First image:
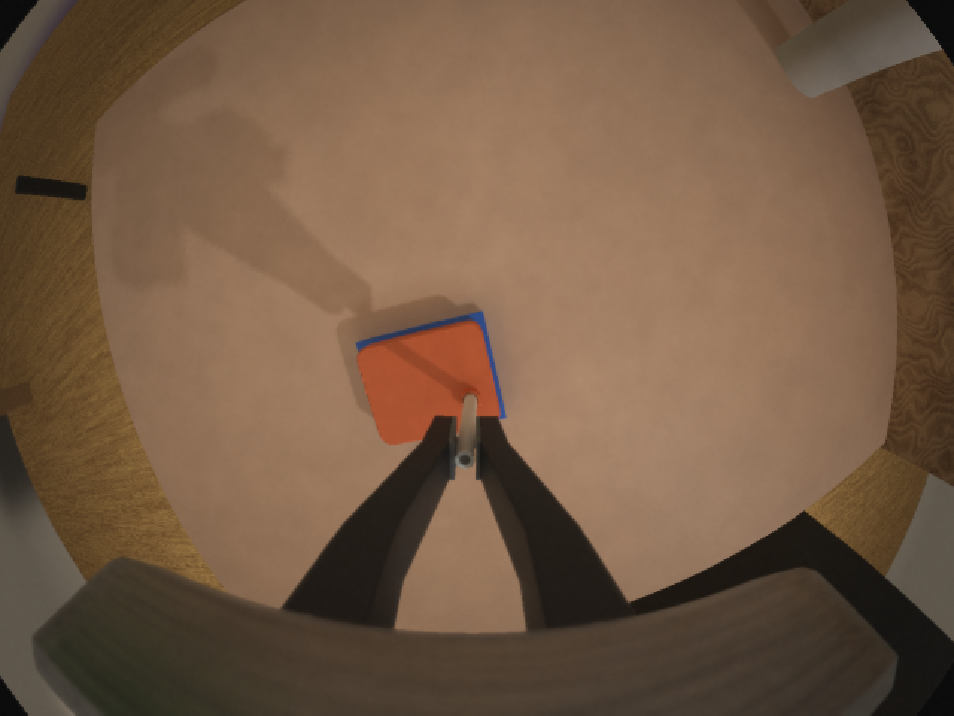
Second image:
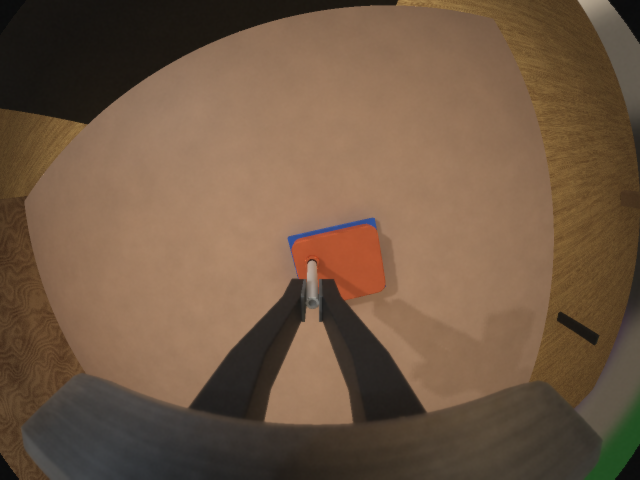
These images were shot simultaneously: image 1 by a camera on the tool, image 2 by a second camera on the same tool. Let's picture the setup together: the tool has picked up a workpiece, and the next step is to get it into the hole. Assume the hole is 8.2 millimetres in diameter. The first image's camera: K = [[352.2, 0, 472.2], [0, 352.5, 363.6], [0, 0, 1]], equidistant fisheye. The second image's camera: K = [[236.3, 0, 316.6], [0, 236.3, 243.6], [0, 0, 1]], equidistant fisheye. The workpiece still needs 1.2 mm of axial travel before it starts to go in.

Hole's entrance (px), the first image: (470, 401)
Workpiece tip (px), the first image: (470, 400)
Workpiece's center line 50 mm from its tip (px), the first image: (466, 435)
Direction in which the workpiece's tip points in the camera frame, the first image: [0.02, -0.20, 0.98]
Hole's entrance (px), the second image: (312, 263)
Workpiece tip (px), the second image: (312, 264)
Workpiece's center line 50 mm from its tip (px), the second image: (312, 287)
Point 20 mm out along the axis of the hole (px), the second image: (311, 271)
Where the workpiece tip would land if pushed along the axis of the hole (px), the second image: (312, 264)
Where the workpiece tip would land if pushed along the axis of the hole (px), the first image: (470, 400)
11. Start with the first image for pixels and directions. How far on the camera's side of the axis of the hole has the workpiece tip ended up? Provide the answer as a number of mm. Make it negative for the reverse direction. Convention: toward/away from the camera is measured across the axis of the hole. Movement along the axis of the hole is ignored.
0.6
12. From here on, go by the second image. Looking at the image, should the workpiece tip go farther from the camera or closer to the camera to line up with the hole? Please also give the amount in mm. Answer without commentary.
Closer, 0.6 mm
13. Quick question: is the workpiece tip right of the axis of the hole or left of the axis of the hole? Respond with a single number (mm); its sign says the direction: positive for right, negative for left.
0.1
